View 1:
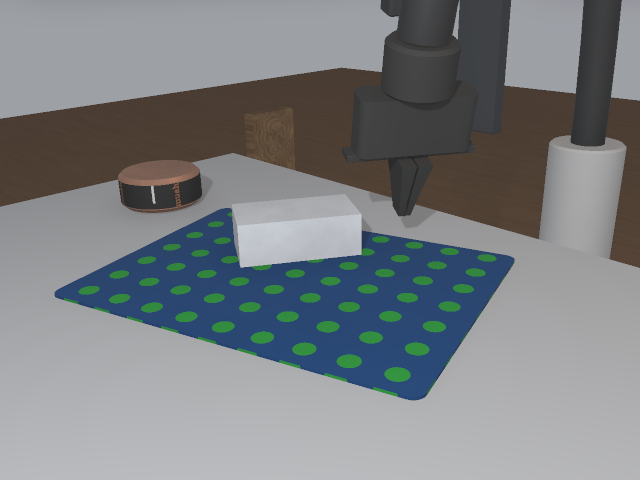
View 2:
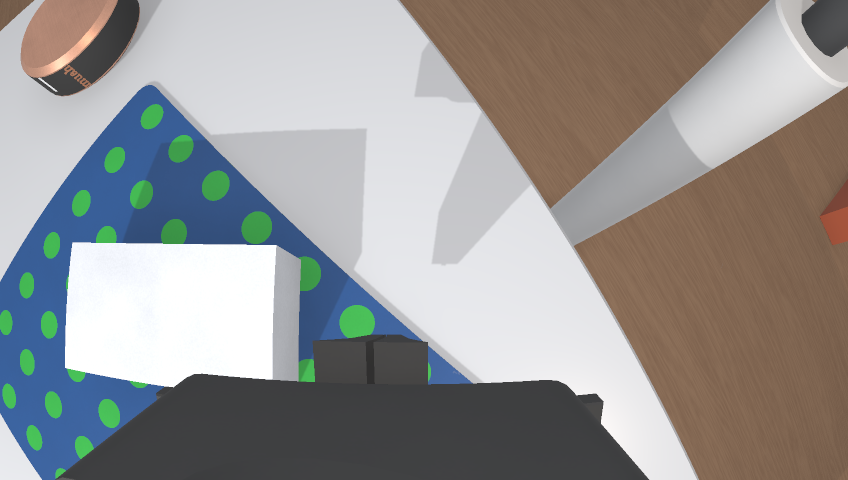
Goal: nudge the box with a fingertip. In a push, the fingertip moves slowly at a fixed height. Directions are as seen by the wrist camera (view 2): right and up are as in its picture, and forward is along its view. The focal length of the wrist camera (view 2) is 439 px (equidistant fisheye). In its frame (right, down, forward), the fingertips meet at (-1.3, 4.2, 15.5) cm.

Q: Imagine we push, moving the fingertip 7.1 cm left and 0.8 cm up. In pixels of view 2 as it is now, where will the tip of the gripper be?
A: (207, 325)

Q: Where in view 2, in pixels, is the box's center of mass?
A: (176, 315)

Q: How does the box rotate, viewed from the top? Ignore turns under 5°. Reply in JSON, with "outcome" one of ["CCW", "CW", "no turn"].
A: {"outcome": "no turn"}

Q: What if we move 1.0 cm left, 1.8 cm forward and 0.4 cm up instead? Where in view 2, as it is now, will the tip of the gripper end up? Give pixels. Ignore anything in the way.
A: (365, 332)
